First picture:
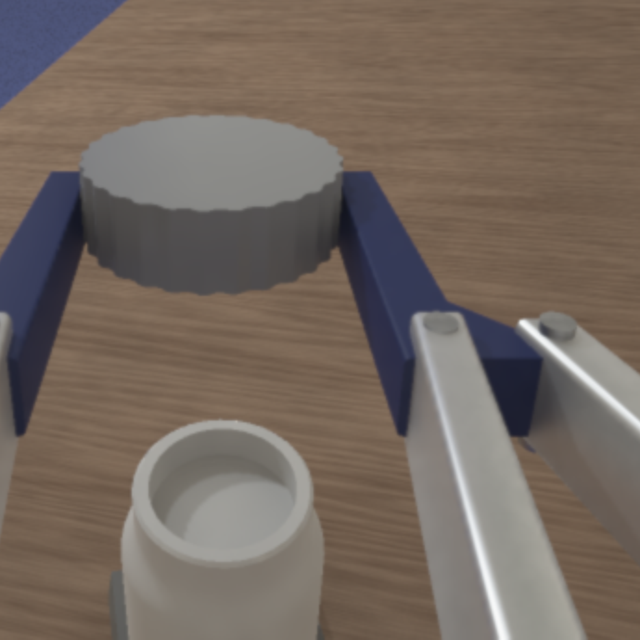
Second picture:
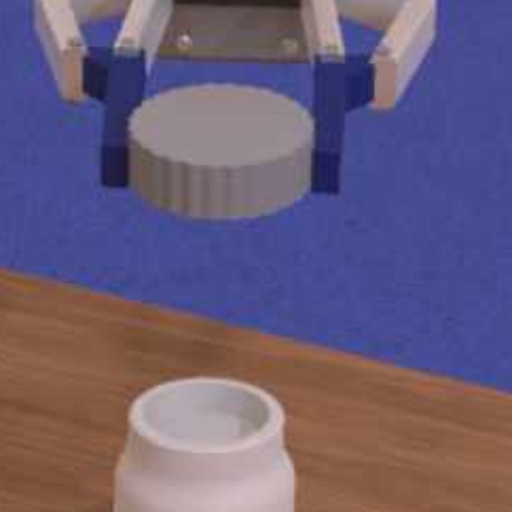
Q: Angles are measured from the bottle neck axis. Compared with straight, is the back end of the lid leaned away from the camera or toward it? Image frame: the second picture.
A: Toward the camera
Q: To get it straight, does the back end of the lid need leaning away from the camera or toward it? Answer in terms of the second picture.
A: Away from the camera
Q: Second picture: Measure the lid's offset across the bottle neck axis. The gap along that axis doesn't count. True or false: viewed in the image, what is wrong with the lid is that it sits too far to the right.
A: True
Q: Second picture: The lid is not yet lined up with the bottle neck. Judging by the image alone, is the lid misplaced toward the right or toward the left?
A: Toward the right
